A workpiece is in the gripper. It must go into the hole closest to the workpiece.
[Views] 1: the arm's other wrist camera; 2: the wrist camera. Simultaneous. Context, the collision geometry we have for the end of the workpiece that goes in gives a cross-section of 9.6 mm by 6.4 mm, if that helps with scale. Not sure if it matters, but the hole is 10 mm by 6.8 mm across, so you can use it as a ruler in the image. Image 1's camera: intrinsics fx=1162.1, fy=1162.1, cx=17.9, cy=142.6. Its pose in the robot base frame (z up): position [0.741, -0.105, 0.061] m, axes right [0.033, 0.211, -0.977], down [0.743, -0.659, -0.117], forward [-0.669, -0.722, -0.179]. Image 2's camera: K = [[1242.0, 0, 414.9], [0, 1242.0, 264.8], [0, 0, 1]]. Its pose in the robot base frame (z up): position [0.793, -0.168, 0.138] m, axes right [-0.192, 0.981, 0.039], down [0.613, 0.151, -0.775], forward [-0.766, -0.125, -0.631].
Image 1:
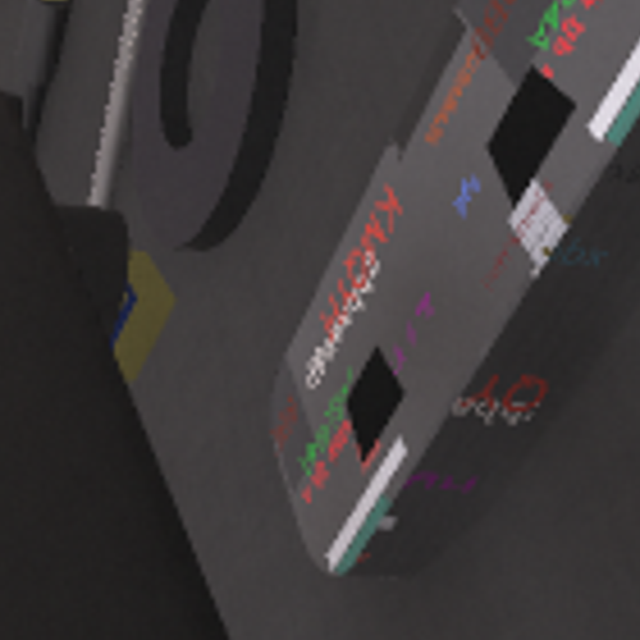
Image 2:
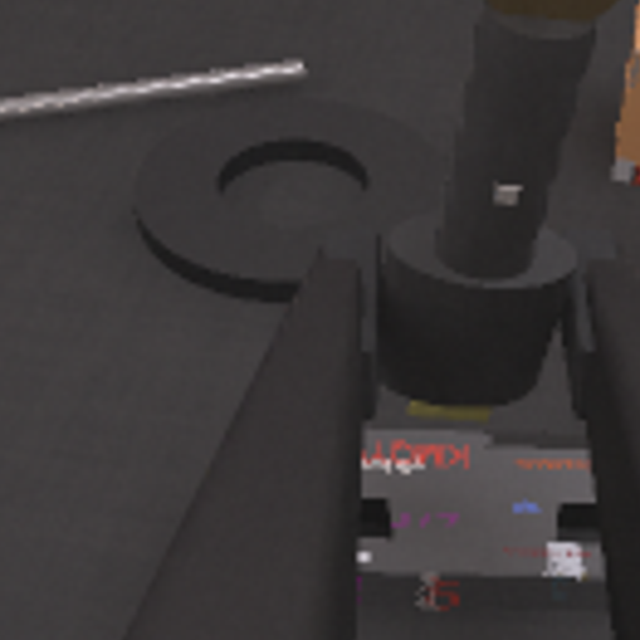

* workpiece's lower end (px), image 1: (144, 312)
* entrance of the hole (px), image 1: (371, 401)
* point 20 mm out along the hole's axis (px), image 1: (164, 383)
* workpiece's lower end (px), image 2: (447, 397)
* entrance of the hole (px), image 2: (357, 517)
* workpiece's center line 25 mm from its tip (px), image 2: (481, 258)
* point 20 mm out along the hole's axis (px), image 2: (358, 412)
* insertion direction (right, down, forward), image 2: [-0.04, 0.78, 0.63]
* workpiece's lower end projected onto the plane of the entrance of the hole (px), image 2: (436, 532)
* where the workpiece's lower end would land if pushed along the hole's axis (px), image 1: (426, 339)
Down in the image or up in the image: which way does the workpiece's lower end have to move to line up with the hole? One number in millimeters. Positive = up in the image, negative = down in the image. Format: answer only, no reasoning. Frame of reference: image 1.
-5.8
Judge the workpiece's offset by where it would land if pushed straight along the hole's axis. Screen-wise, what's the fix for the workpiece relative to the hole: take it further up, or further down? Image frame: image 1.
Take it further down on the screen.
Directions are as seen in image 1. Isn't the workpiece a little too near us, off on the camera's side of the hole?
Yes
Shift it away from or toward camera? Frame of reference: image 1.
Away
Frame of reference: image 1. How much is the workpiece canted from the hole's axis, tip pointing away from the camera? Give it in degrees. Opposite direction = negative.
10
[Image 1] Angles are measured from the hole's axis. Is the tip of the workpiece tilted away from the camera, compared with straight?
Yes
